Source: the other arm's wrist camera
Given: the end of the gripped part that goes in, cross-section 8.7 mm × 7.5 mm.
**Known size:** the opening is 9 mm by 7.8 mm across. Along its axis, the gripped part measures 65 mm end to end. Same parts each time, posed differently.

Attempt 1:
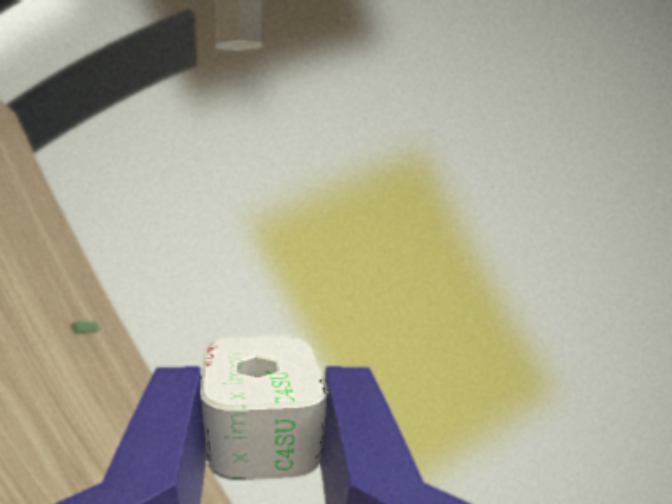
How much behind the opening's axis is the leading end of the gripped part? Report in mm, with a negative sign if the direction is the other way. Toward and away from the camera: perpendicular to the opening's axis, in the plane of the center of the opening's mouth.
0.5
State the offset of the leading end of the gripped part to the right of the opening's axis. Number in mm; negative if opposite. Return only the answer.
-2.3
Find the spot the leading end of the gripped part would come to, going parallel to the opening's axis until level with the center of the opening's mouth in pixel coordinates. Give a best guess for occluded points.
(244, 364)

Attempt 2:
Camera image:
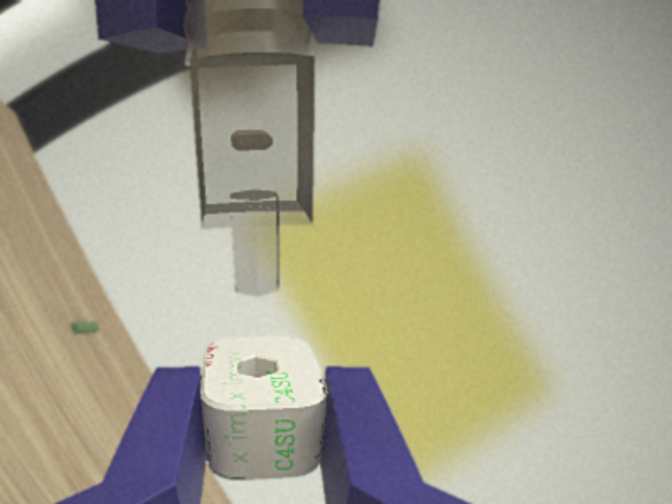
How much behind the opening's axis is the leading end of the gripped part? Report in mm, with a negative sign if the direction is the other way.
-1.8
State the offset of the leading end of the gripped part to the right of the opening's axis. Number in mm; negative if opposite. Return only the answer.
0.2
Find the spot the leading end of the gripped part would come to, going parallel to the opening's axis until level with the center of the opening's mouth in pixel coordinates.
(257, 369)

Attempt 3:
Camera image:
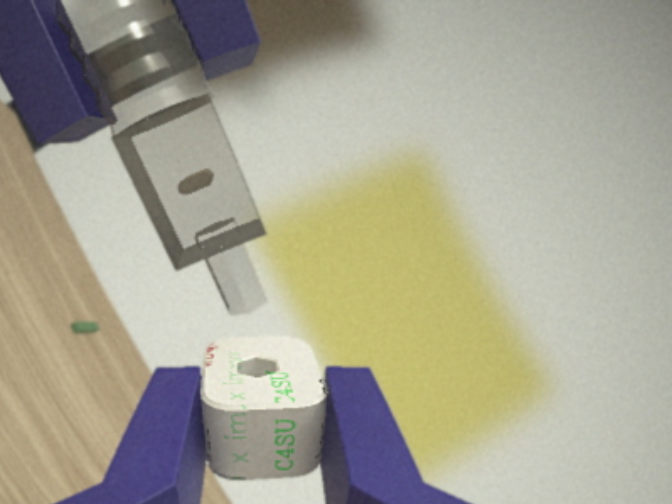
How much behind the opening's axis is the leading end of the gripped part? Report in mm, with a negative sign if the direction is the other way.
3.7
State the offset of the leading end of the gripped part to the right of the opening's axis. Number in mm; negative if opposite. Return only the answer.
-1.4
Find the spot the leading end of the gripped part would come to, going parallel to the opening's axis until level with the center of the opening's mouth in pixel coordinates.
(249, 357)

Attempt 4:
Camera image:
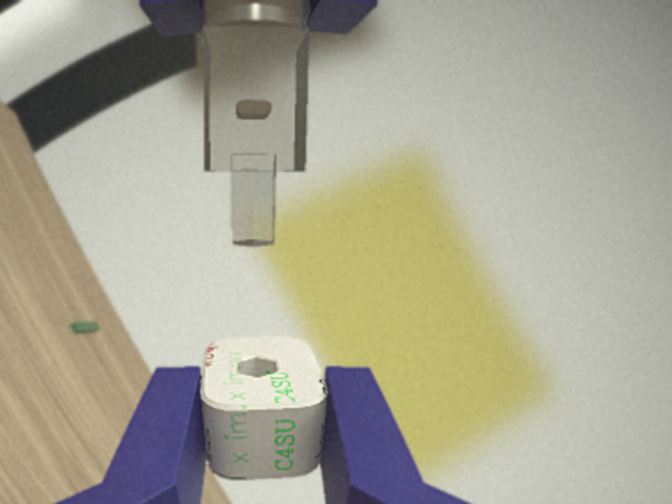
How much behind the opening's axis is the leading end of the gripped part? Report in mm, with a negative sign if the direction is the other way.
4.6
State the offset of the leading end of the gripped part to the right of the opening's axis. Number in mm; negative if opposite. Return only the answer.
-0.4
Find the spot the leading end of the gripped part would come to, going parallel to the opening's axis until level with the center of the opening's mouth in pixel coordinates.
(254, 355)

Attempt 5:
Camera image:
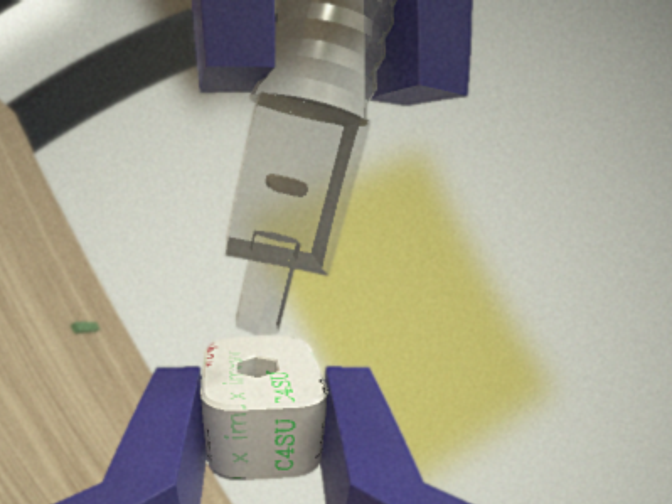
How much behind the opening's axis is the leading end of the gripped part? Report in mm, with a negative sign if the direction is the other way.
-3.2
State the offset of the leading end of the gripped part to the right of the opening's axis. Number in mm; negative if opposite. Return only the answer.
0.0
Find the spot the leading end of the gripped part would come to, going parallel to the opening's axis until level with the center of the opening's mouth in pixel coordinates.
(256, 373)

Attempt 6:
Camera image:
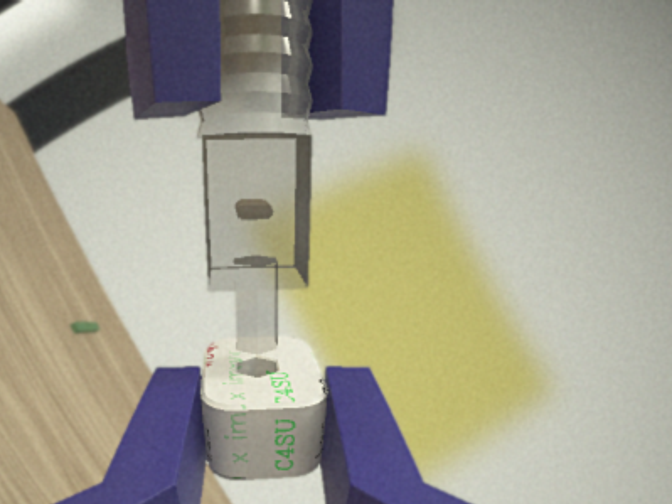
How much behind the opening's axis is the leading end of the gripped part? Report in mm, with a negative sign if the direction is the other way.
0.0
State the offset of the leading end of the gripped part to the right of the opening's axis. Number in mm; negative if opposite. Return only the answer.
0.0
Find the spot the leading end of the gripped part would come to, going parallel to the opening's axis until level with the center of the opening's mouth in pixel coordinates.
(256, 365)

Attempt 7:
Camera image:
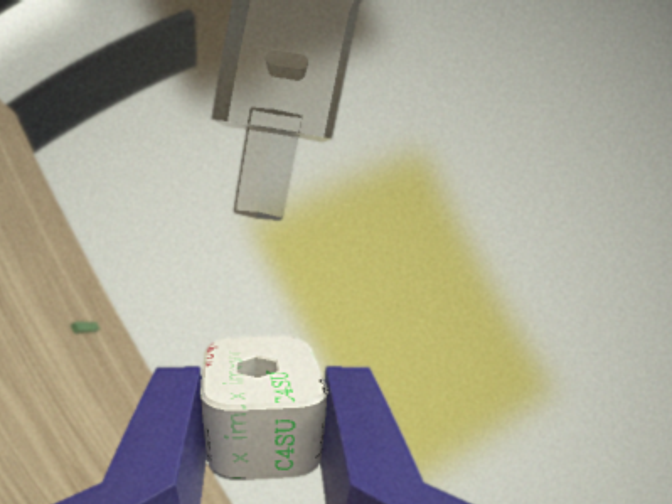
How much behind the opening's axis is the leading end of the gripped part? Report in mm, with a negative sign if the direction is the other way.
-6.5
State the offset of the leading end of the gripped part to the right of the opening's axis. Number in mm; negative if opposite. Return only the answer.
0.6
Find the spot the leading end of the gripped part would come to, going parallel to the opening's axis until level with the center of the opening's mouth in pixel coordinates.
(259, 382)

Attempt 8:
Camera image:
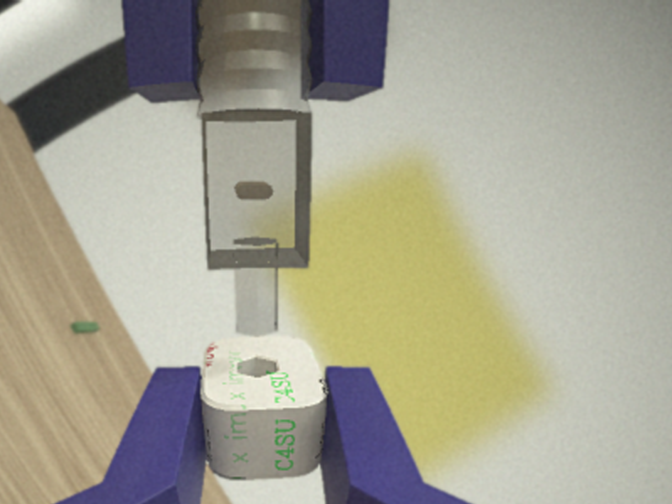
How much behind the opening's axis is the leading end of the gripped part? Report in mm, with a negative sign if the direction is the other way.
0.0
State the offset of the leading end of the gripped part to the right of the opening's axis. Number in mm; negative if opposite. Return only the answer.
0.0
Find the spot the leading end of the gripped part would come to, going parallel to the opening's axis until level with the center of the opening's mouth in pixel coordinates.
(256, 365)
